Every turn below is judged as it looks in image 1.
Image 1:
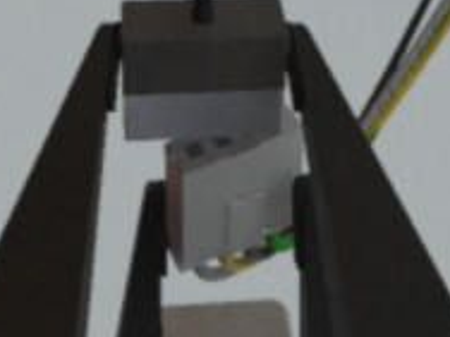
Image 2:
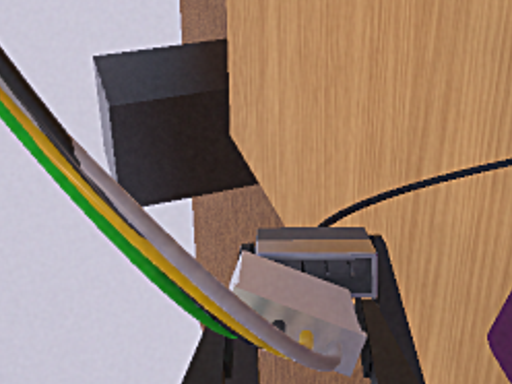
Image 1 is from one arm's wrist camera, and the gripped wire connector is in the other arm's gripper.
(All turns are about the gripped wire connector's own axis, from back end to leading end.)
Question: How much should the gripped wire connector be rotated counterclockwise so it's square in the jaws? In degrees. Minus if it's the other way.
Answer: -22

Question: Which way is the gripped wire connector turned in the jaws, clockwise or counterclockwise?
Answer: Counterclockwise
